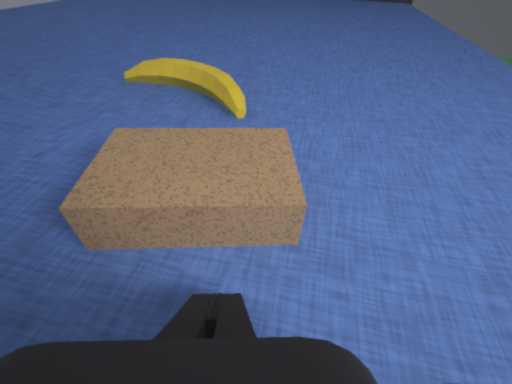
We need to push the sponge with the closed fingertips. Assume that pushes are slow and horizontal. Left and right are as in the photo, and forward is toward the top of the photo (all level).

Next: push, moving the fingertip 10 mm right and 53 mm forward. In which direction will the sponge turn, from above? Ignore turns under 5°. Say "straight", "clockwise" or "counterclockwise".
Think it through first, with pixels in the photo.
The push goes from (217, 311) to (249, 205).
In the photo, it goes mostly up.
The center of mass is at (199, 181).
The push's line passes right of the center of mass.
Pushing up, right of the center of mass, turns it counterclockwise.
Answer: counterclockwise

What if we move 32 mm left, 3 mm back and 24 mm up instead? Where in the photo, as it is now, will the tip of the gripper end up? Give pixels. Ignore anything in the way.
(94, 286)

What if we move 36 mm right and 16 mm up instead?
(327, 291)
